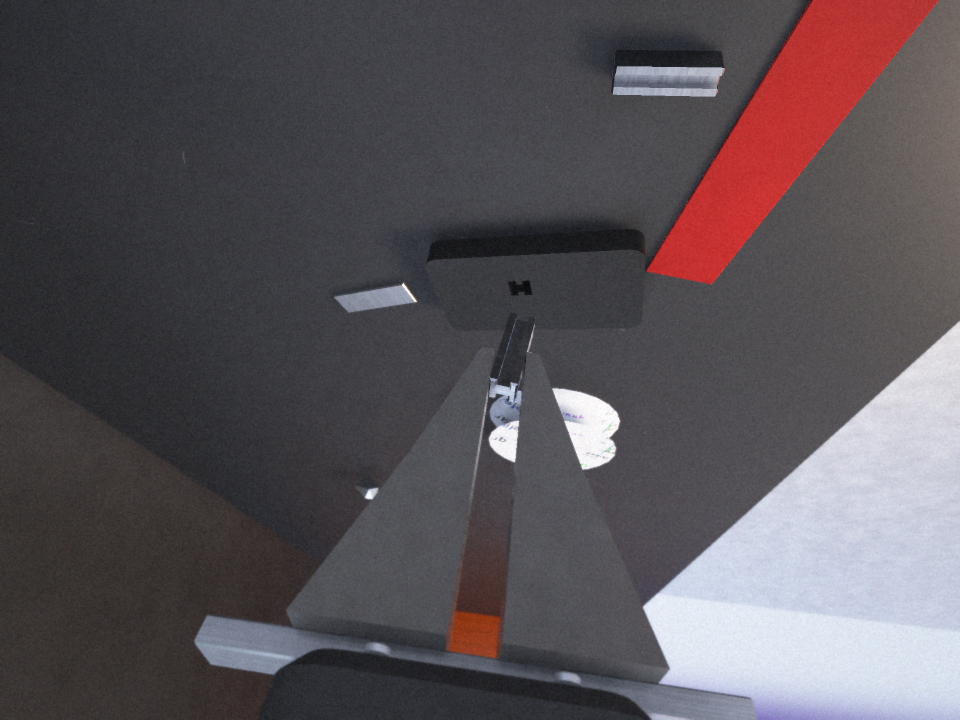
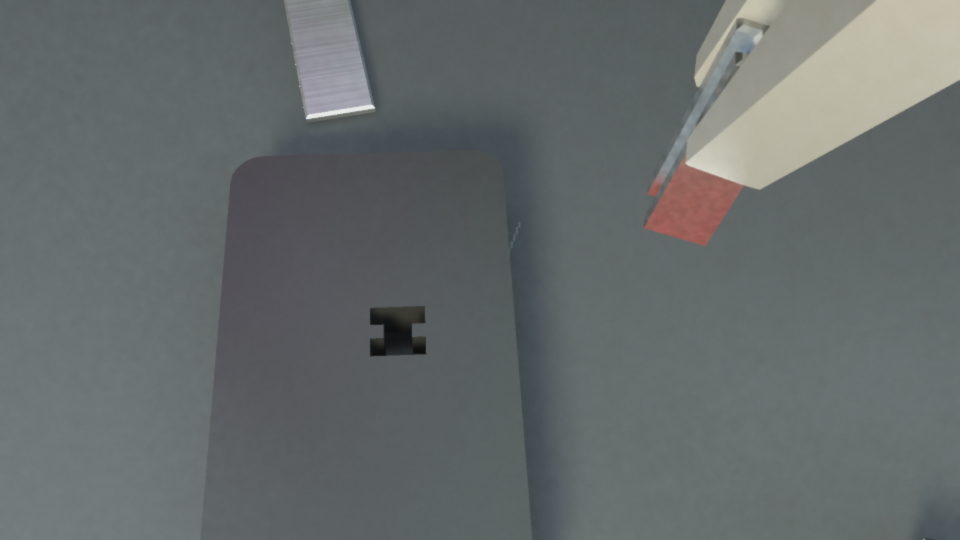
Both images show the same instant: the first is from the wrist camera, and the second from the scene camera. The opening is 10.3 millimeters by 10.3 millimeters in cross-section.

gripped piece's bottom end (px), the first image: (521, 323)
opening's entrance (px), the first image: (520, 288)
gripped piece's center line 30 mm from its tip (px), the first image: (503, 386)
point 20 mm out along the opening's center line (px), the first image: (515, 322)
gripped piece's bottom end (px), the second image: (674, 216)
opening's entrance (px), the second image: (397, 330)
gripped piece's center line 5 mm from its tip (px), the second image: (687, 193)
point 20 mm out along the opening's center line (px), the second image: (392, 273)
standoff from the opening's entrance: 52 mm
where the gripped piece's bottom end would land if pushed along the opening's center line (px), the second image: (627, 379)
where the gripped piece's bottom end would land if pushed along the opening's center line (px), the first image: (533, 220)

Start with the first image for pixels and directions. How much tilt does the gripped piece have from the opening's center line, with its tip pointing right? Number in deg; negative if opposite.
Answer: 7

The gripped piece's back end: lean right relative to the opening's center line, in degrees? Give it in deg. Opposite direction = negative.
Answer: -7

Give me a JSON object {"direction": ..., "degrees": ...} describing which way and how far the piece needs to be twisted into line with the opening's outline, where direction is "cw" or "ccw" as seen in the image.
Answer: {"direction": "ccw", "degrees": 13}

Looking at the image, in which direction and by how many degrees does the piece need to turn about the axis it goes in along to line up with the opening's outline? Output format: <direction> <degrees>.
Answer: counterclockwise 13

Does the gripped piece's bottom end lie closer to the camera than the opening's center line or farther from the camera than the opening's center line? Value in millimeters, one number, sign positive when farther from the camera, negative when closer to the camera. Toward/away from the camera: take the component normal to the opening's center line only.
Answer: -43

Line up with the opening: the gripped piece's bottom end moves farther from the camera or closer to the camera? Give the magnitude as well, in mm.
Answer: farther, 43 mm

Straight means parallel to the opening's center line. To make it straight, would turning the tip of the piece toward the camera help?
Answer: Yes

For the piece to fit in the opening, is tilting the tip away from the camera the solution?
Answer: No
